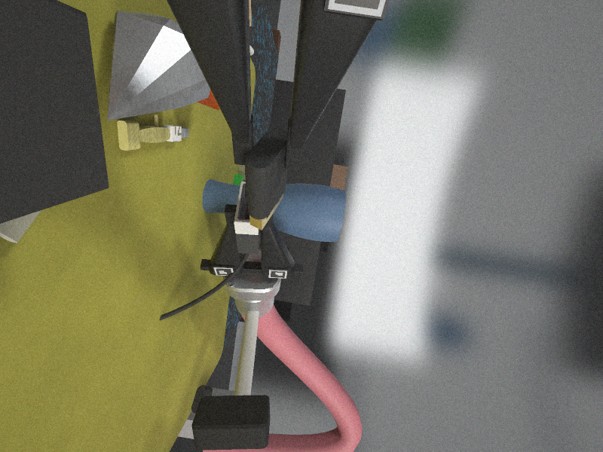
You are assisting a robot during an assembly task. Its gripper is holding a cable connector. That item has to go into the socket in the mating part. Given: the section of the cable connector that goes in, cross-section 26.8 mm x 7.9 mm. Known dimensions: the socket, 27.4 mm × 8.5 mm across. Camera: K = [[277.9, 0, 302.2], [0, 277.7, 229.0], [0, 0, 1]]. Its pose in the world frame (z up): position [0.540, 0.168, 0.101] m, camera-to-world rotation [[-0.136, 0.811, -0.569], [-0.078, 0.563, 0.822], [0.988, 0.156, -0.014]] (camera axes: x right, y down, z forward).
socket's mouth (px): (248, 201)
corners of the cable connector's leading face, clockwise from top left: (272, 192), (283, 198), (261, 230), (249, 224)

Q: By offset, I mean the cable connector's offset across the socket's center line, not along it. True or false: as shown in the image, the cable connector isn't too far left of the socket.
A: True

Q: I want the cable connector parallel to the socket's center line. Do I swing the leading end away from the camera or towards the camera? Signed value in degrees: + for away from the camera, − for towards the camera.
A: -4

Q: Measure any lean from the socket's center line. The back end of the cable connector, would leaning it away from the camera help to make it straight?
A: Yes

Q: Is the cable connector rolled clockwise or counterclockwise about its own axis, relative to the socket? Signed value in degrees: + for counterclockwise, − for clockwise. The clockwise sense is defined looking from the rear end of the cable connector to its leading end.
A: -25

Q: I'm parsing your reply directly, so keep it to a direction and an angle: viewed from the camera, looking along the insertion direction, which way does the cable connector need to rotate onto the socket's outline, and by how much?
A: counterclockwise 25°
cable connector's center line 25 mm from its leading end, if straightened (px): (268, 181)

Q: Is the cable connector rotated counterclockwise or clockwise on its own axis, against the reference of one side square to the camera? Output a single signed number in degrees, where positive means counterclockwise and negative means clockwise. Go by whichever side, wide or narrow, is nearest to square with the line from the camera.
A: -28
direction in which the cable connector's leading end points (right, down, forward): [-0.12, 0.50, 0.86]

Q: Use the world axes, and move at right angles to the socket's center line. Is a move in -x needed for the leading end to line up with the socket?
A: yes
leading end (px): (267, 210)
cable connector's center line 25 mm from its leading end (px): (267, 183)

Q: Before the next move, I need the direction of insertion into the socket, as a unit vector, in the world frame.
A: [0.00, 1.00, -0.05]
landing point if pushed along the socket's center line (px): (267, 213)

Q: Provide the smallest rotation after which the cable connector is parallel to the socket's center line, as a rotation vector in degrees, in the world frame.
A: [0, 0, -4]

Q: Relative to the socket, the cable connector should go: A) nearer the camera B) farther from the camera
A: B
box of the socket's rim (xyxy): [239, 184, 257, 219]

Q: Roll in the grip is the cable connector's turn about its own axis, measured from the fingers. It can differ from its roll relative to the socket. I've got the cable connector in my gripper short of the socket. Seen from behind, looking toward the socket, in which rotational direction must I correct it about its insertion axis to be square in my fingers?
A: Counter-clockwise

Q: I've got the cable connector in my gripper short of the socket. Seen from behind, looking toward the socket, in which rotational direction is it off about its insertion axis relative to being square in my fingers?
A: Clockwise

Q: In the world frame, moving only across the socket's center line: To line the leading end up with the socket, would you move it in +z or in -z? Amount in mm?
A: 12.8 mm -z
